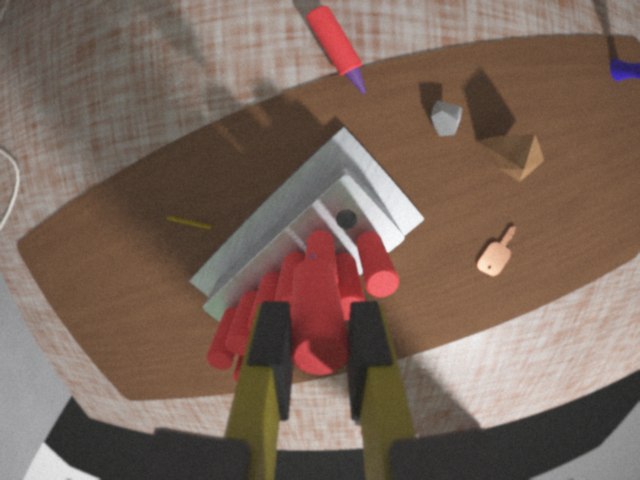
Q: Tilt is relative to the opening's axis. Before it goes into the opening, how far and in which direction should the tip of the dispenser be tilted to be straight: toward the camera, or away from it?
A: 2° toward the camera

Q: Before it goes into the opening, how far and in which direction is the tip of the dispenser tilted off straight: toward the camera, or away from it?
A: 2° away from the camera

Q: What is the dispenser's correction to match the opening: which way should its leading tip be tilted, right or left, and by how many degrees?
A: Right, 3 degrees

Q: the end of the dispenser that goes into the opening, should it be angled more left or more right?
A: right

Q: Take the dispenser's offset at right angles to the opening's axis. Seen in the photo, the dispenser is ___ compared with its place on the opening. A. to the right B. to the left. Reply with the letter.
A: B

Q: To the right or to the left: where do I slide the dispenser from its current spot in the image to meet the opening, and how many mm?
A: To the right, 17.7 mm

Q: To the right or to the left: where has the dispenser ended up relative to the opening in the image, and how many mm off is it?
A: To the left, 17.7 mm

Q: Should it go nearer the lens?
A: No

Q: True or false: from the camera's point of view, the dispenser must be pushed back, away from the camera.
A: True

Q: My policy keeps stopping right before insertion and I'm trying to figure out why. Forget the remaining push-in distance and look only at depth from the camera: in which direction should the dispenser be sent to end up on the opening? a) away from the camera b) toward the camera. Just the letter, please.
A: a
